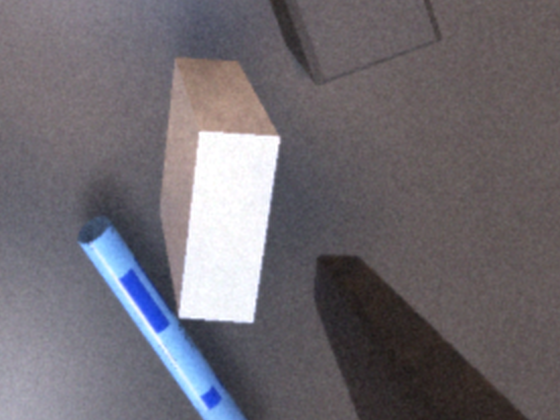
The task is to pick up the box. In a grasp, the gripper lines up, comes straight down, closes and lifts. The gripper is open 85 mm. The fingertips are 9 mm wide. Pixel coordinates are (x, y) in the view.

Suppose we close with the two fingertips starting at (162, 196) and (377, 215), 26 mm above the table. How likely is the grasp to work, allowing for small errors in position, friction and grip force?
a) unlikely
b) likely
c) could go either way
b
